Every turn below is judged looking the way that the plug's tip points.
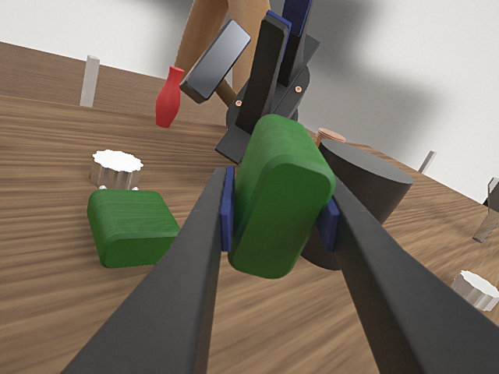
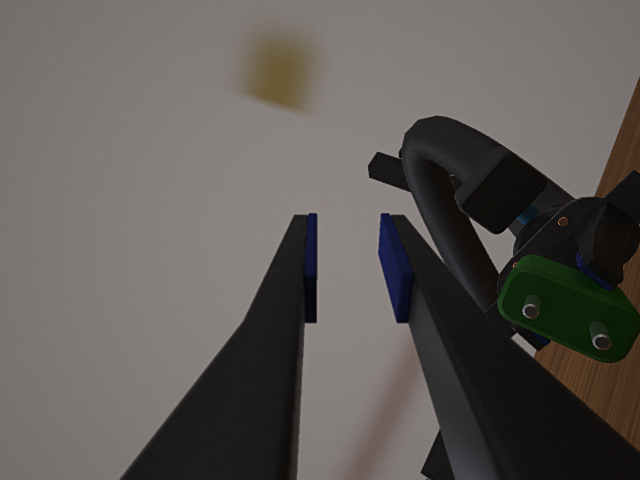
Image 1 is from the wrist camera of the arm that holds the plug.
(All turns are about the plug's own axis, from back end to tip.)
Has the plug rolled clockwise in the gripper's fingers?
yes
